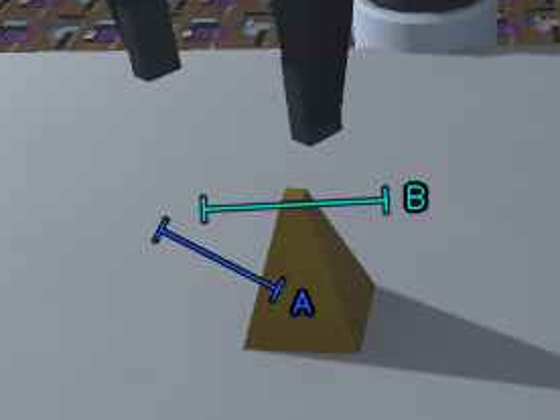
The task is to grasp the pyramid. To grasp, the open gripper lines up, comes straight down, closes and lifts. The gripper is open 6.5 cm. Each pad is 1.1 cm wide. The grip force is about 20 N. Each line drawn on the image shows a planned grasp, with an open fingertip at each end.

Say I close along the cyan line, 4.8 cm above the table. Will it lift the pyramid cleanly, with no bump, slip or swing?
Yes.
